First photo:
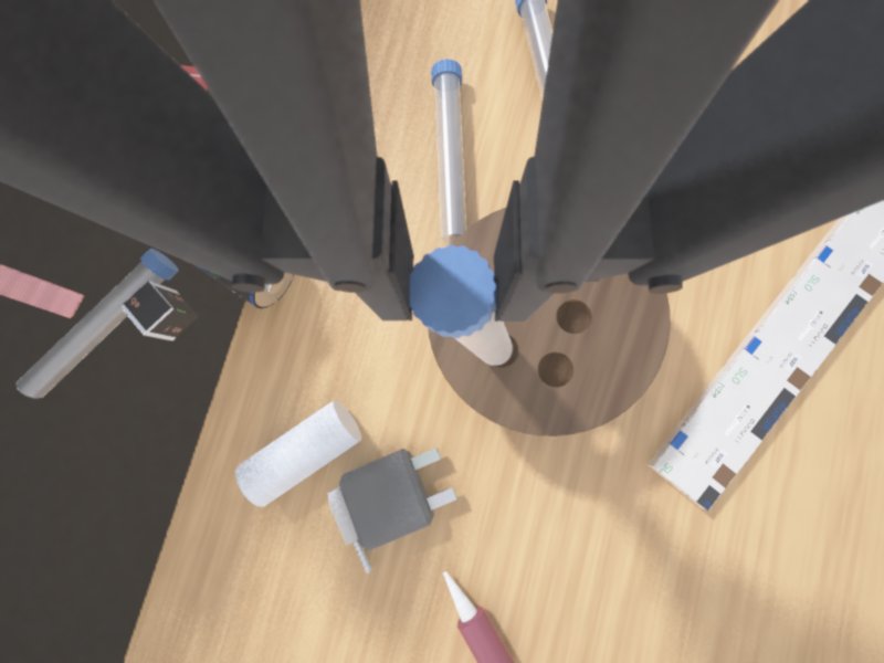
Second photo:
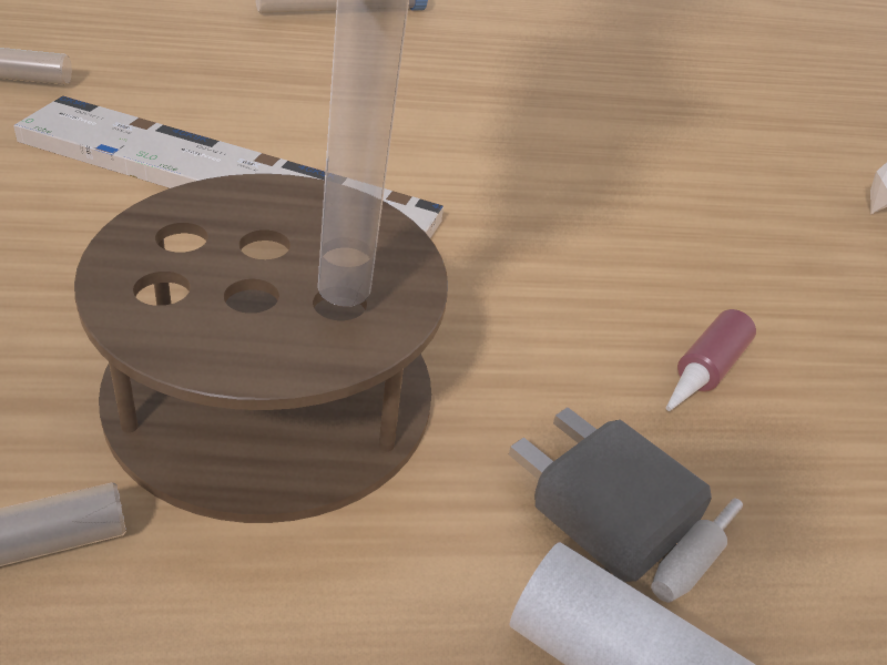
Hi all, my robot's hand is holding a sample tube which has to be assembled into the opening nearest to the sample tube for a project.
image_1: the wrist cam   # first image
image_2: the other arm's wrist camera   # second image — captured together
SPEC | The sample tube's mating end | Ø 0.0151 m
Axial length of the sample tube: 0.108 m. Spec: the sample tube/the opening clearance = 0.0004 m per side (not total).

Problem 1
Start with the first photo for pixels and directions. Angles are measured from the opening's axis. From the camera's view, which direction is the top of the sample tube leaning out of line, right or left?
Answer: Left
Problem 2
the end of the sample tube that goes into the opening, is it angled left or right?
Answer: right
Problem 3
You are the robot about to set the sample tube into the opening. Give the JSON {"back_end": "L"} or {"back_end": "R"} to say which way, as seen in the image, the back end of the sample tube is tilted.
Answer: {"back_end": "L"}
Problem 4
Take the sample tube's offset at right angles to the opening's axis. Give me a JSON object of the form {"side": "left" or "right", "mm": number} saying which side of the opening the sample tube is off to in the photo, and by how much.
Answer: {"side": "left", "mm": 3}
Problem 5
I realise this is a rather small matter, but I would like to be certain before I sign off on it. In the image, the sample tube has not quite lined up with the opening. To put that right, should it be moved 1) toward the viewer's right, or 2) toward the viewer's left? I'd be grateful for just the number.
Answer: 1
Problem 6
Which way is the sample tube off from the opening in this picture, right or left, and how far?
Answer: Left, 3 mm
